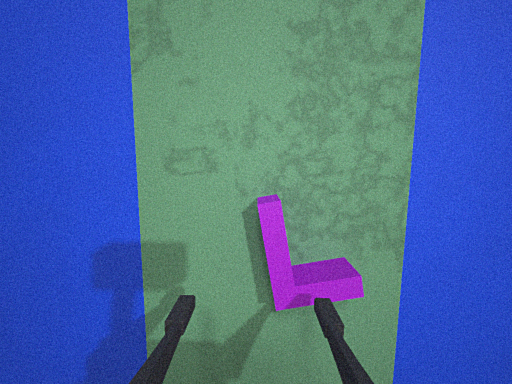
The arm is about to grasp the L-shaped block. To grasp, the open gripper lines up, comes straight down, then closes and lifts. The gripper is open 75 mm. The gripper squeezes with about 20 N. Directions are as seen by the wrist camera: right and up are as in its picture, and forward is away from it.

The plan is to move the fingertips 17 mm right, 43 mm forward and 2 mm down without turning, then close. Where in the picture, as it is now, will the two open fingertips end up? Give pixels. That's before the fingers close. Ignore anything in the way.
(229, 279) and (321, 281)

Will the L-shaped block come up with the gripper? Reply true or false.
false

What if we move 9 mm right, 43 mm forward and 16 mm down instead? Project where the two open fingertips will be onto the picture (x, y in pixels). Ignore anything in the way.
(220, 296) and (311, 297)

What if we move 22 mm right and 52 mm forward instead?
(236, 273) and (324, 274)
